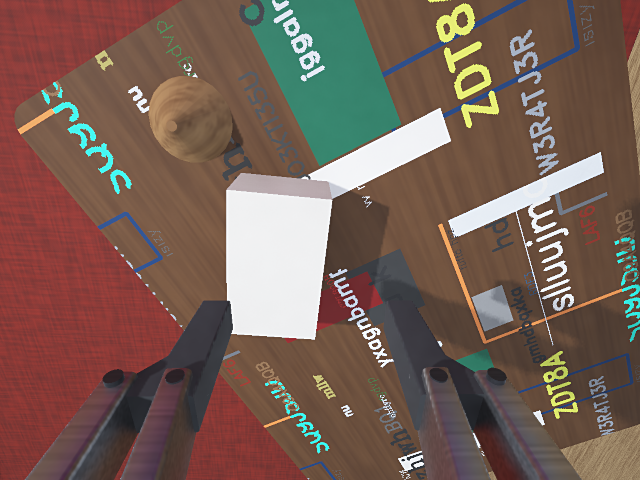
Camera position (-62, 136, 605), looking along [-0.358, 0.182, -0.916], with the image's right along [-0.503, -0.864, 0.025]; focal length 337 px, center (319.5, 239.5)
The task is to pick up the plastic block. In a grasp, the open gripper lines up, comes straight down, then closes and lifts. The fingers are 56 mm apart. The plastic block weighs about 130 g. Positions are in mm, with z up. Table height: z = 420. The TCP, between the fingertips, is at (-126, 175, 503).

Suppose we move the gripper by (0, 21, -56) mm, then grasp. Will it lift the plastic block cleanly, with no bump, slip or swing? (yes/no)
yes

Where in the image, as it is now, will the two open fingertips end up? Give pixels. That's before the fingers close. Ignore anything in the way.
(221, 269) and (327, 269)

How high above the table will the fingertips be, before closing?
27 mm

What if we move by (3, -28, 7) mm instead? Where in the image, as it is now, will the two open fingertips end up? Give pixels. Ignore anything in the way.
(291, 283) and (461, 284)

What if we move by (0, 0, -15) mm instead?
(239, 292) and (377, 293)

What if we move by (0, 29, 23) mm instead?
(141, 397) and (318, 396)

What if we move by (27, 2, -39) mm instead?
(211, 221) and (337, 222)

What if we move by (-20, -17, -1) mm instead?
(300, 332) and (446, 332)

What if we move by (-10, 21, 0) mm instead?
(201, 357) and (346, 356)

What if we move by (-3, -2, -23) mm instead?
(251, 286) and (380, 287)

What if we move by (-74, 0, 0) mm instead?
(331, 433) and (456, 431)
